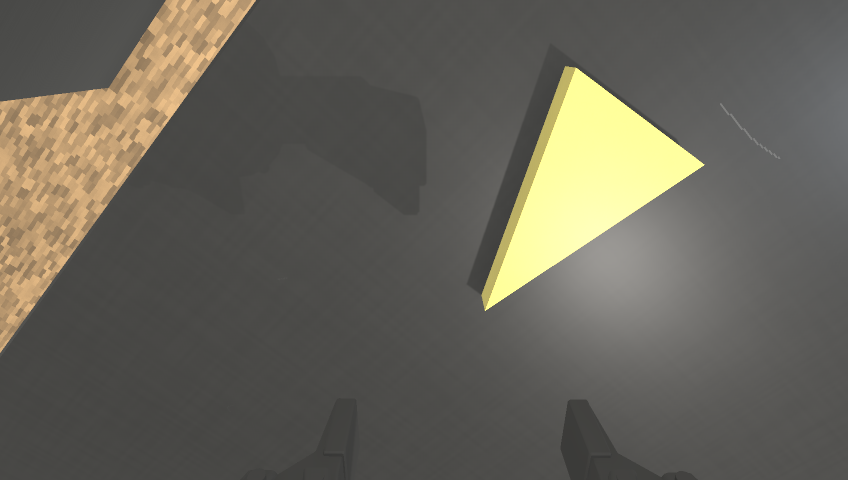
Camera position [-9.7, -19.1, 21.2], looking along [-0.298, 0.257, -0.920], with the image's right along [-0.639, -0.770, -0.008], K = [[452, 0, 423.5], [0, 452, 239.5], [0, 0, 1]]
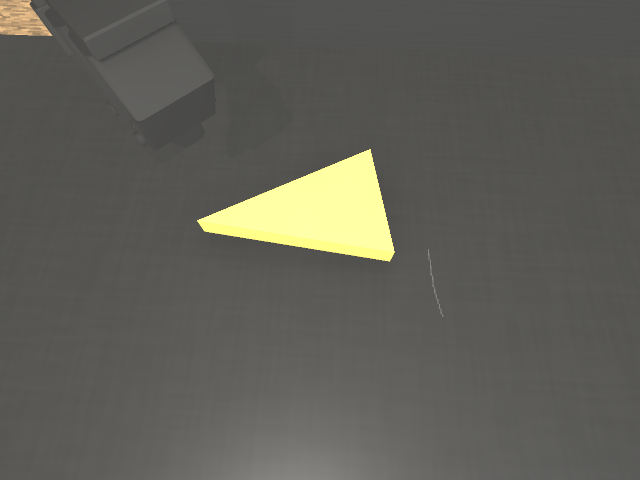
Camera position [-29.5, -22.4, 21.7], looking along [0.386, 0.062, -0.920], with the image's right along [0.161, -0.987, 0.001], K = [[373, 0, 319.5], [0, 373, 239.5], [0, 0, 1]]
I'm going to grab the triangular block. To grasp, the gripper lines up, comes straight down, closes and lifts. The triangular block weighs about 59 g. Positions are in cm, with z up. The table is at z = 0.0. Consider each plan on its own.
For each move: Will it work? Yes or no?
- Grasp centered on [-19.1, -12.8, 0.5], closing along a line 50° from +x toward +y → No
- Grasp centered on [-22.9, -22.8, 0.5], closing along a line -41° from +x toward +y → No
